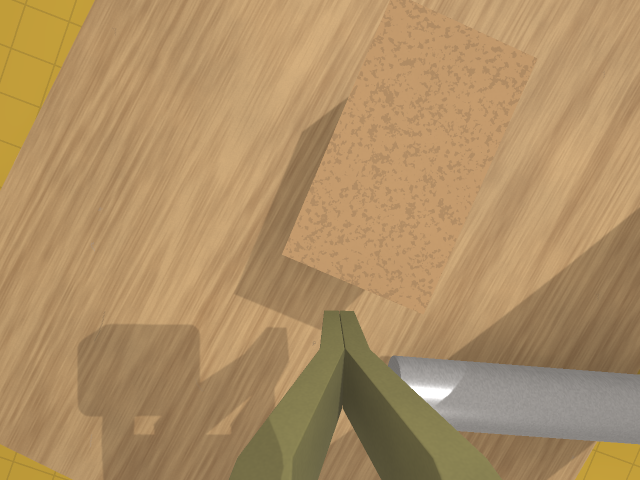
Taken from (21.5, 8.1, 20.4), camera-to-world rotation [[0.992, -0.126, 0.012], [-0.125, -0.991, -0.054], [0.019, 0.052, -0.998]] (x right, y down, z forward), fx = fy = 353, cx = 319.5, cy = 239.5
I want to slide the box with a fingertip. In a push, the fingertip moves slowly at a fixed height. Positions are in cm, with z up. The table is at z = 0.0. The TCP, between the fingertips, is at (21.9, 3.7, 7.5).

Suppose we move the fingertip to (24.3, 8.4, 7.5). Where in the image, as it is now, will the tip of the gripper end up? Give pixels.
(387, 203)

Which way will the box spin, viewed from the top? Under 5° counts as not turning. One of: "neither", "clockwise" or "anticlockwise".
neither

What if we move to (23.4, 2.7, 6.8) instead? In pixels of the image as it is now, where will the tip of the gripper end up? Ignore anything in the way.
(378, 350)

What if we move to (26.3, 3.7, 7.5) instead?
(454, 321)

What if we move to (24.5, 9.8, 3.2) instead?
(369, 177)

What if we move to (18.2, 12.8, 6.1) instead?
(216, 113)
